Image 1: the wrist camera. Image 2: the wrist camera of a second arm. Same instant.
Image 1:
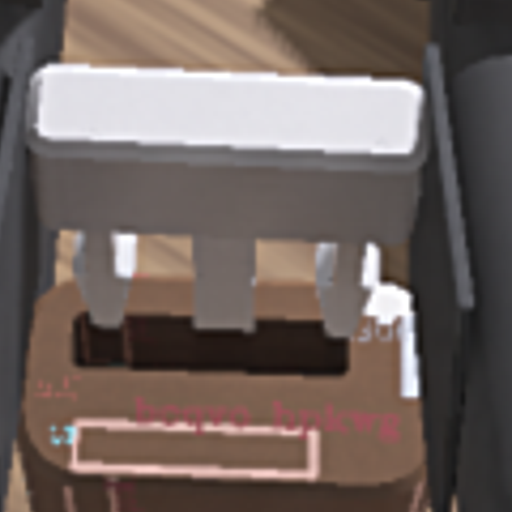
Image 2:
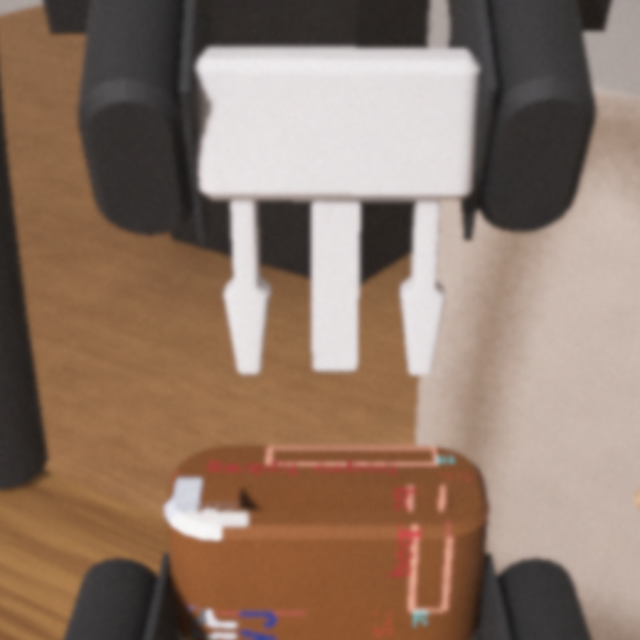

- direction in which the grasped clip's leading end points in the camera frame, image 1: [-0.02, 0.52, 0.86]
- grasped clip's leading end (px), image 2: (334, 364)
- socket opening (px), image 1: (210, 344)
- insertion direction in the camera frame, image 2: [0.00, 0.82, 0.58]
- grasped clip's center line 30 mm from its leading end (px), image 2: (336, 98)

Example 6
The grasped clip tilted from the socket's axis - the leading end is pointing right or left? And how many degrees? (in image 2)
0°
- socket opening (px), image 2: (344, 497)
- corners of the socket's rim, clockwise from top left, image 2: (240, 485), (449, 485), (452, 510), (237, 510)
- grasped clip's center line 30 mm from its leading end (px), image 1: (226, 140)
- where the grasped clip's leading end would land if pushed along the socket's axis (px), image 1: (223, 380)
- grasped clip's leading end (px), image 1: (224, 306)

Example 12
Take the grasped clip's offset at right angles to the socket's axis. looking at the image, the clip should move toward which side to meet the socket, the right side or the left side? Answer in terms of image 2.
the right side

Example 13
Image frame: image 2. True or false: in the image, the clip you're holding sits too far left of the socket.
True
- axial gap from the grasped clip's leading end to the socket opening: 16.2 mm
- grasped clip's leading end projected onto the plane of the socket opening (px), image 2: (334, 482)
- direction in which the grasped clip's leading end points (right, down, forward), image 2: [0.00, 0.83, 0.56]

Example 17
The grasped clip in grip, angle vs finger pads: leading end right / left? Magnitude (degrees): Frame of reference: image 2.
0°
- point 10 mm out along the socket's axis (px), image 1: (211, 298)

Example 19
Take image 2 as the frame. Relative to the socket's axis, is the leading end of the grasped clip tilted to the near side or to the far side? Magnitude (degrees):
near side, 1°
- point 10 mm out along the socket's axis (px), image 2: (345, 425)

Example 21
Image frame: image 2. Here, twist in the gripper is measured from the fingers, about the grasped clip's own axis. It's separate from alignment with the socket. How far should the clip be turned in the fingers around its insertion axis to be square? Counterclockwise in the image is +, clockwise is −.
2°

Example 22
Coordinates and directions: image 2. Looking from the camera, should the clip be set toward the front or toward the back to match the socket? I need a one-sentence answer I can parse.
It should be set toward the front.

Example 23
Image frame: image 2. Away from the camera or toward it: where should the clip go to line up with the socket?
Toward it

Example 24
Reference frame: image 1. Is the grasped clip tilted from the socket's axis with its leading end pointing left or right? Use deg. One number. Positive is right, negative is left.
0
